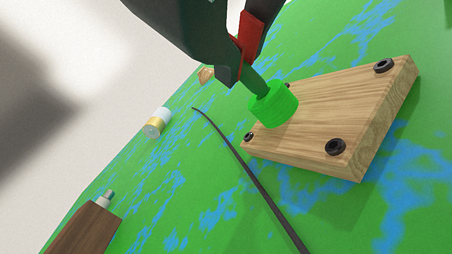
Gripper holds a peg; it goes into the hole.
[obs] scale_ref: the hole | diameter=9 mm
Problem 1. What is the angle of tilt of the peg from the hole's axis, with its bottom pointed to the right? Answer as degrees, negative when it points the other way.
2

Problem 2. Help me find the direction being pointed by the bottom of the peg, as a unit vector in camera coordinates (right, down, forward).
[0.72, 0.63, 0.28]

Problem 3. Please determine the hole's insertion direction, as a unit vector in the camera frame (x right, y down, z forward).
[0.70, 0.65, 0.31]

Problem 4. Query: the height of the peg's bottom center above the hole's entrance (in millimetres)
0.3

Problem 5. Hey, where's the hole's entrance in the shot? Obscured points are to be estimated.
(262, 93)

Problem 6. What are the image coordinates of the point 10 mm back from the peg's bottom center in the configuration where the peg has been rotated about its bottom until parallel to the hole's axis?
(250, 78)

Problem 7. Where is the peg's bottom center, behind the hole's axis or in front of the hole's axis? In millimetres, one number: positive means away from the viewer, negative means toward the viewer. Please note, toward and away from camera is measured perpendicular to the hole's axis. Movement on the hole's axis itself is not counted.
-1.6

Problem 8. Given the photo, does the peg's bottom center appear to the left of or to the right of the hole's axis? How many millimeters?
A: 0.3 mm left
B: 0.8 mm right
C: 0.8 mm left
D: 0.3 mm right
B

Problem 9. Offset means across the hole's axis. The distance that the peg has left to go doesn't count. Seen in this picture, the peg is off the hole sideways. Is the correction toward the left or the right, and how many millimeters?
Toward the left, 0.8 mm

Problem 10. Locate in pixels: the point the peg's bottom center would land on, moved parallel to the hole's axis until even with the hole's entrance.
(265, 93)

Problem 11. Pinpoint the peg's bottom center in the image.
(264, 92)
